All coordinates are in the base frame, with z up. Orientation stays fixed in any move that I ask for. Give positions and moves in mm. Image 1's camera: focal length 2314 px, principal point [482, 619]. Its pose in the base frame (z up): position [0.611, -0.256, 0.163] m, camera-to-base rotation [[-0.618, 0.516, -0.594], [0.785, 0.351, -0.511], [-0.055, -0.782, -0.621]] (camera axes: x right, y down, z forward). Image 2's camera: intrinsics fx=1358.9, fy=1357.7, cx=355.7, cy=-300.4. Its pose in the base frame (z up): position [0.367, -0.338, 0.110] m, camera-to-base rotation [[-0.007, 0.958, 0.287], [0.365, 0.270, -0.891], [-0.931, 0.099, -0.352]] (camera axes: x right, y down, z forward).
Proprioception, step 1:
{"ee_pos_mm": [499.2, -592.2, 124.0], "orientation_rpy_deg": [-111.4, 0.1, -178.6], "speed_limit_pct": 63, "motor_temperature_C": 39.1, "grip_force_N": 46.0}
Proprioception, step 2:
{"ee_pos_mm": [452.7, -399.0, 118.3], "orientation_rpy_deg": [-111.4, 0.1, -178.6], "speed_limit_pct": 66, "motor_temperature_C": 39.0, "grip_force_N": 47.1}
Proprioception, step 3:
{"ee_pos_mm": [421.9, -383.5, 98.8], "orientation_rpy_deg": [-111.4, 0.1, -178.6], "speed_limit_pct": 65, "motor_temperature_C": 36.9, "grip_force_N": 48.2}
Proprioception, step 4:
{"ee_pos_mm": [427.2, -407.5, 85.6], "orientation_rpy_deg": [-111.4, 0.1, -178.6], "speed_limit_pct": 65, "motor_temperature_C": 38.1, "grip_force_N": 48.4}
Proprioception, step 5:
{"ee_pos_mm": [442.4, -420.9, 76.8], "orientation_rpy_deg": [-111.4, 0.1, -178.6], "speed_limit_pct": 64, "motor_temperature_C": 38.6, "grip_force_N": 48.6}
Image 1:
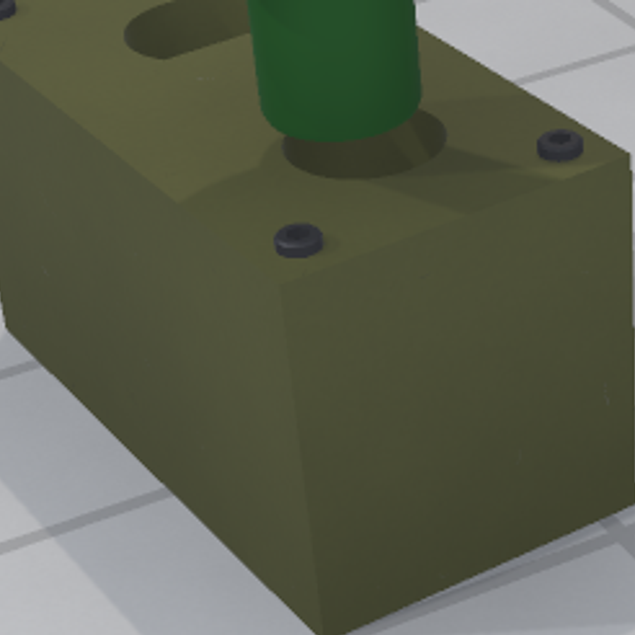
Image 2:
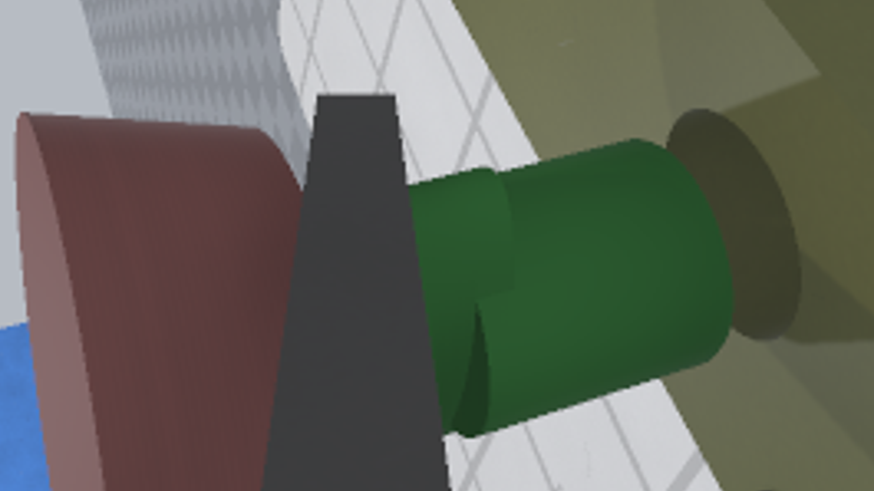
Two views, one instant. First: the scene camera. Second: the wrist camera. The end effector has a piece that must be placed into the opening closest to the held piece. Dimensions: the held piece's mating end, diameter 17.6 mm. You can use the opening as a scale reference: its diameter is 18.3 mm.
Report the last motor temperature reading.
38.6 C
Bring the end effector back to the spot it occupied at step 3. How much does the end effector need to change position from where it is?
[-20.5, 37.4, 22.0]
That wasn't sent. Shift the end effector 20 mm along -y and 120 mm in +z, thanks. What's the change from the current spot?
[0.0, -20.0, 120.0]
